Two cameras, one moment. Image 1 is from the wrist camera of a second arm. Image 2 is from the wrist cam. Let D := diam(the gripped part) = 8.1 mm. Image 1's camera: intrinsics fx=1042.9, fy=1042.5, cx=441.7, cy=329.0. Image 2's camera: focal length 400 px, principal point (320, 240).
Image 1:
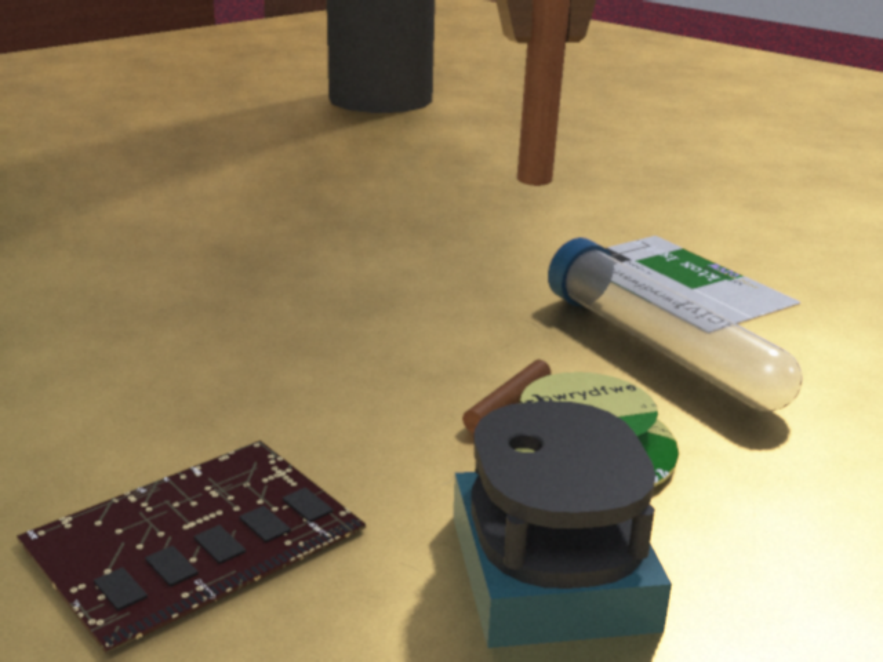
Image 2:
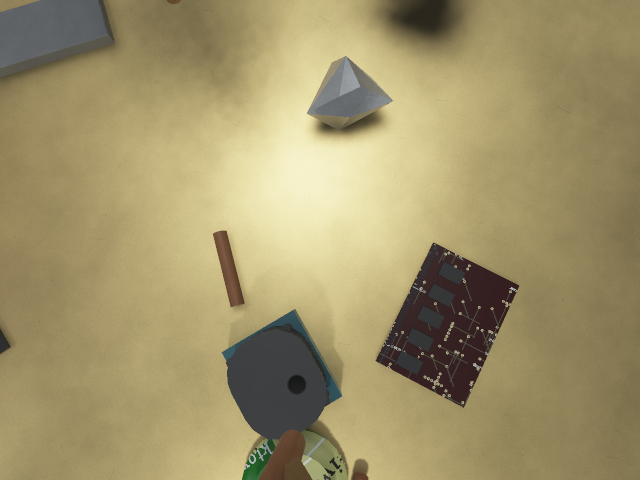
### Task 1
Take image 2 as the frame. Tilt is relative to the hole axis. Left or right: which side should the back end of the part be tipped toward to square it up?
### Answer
Right

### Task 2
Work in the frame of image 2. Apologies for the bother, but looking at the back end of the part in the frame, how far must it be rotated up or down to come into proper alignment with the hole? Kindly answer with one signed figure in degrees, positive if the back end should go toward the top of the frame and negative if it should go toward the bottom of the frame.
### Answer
-5°

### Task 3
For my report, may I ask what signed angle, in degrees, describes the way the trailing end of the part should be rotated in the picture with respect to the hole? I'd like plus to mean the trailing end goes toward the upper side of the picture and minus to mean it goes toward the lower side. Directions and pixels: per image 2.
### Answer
-5°

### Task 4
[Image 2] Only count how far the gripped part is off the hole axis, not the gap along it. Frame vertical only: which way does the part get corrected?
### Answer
Toward the top

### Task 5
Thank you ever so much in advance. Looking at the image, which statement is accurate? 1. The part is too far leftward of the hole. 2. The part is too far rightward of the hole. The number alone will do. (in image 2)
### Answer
2

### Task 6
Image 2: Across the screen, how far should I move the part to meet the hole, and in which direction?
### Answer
3.0 mm to the left
